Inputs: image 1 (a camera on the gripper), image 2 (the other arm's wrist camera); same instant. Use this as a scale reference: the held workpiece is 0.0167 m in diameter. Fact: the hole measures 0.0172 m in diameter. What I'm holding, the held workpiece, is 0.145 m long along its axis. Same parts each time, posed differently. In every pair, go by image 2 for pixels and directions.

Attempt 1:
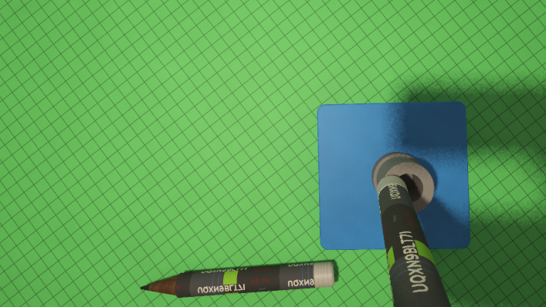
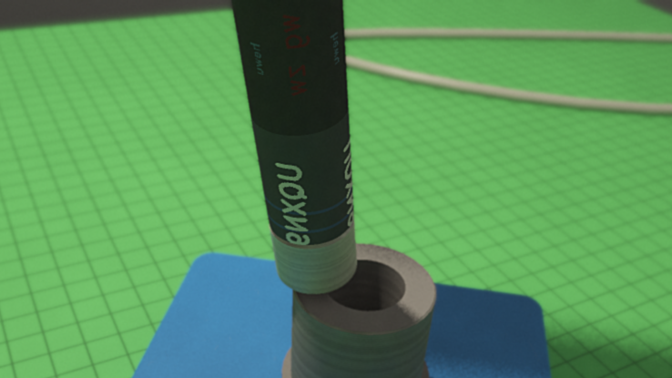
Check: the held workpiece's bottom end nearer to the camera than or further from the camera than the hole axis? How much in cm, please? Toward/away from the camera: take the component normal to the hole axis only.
further, 0.14 cm
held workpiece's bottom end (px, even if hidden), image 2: (316, 267)
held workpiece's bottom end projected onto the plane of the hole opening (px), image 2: (316, 276)
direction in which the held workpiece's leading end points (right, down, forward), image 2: [0.02, 0.70, 0.71]

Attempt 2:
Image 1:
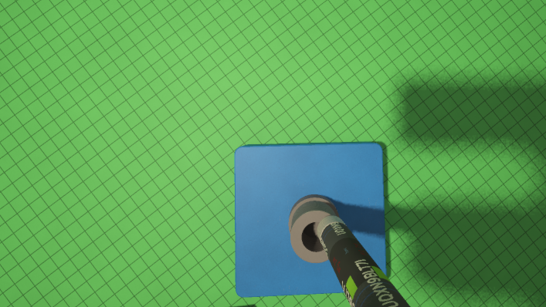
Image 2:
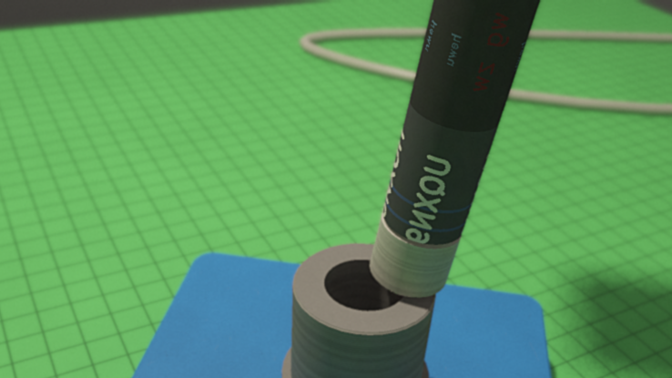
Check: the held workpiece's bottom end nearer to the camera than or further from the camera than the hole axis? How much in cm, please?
further, 0.39 cm
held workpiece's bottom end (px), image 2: (407, 274)
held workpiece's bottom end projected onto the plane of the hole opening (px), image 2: (407, 277)
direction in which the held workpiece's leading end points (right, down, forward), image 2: [-0.19, 0.77, 0.61]

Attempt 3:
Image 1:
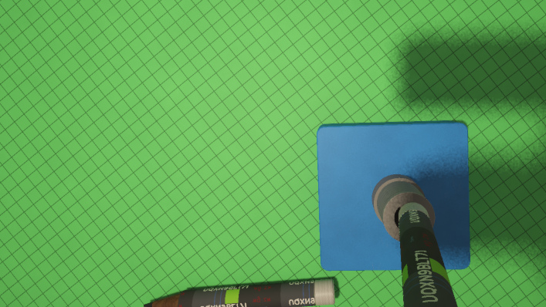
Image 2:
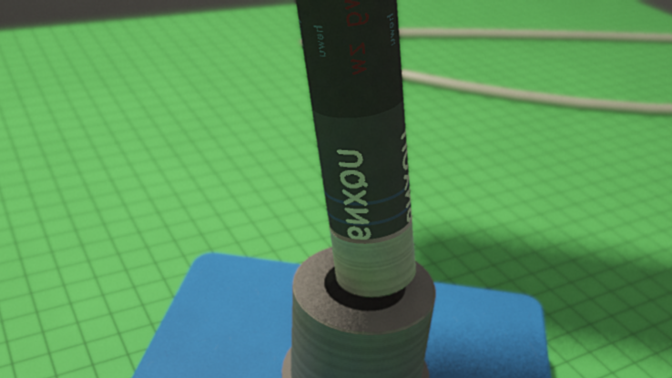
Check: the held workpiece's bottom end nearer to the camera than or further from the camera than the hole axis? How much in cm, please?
further, 0.14 cm
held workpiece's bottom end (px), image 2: (376, 275)
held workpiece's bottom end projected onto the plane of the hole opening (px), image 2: (375, 281)
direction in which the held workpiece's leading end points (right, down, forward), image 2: [0.09, 0.82, 0.57]
